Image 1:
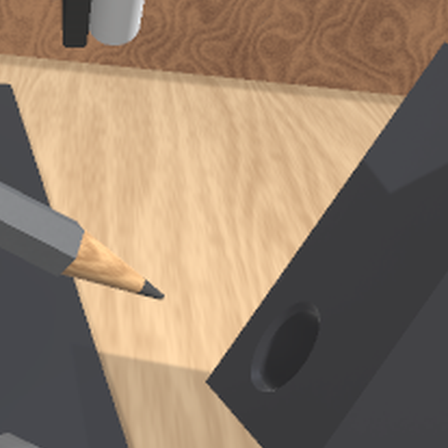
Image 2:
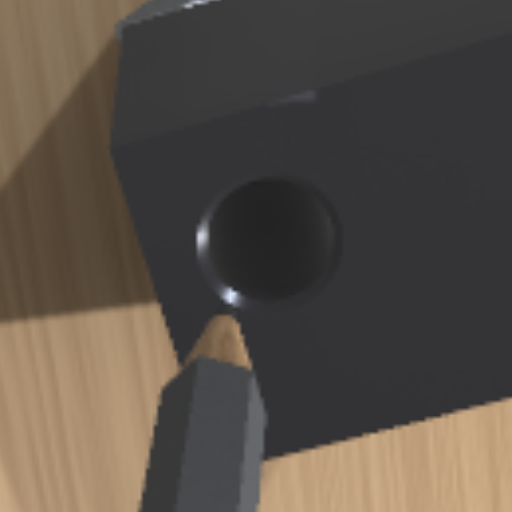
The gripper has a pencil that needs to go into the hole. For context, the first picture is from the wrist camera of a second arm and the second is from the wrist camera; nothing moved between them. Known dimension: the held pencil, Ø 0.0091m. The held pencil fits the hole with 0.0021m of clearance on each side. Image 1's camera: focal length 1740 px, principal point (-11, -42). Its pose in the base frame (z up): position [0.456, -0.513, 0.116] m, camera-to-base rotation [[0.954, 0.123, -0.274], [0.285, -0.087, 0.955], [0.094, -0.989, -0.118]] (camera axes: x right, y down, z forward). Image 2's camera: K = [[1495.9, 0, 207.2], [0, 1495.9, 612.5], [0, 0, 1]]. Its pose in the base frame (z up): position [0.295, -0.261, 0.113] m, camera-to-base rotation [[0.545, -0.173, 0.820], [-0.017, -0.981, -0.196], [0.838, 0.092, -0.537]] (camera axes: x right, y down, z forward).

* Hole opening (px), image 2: (269, 244)
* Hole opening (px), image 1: (284, 346)
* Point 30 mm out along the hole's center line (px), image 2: (287, 372)

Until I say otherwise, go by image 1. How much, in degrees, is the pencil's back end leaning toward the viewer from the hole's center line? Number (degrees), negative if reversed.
1
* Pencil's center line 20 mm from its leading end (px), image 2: (211, 418)
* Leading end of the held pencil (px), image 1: (162, 297)

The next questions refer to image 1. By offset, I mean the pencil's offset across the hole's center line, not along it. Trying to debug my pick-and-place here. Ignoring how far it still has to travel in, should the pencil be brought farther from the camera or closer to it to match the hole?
Closer
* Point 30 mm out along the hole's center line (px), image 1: (131, 242)

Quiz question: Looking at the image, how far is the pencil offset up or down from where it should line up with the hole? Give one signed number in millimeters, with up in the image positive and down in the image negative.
-4.1 mm

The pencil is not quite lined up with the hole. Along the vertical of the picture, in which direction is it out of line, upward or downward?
Downward
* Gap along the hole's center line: 19.5 mm
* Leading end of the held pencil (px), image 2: (226, 306)
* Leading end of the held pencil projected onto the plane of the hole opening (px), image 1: (260, 362)

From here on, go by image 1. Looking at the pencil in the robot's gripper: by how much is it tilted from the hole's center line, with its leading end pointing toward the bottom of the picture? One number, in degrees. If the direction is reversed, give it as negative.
-6

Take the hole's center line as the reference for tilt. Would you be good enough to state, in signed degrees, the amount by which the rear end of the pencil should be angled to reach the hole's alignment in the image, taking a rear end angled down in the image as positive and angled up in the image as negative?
-6°
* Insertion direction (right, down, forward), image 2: [-0.02, -0.58, 0.82]
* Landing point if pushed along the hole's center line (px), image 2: (221, 229)
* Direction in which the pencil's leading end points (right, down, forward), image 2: [0.07, -0.62, 0.78]

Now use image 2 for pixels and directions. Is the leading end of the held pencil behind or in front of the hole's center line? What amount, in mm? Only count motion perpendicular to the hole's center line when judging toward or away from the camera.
In front, 2.3 mm

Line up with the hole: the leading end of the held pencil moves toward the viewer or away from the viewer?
Away

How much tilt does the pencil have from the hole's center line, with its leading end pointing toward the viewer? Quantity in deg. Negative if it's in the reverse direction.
3

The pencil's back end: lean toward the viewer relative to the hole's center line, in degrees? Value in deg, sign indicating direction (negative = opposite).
-3

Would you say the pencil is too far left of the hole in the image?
Yes
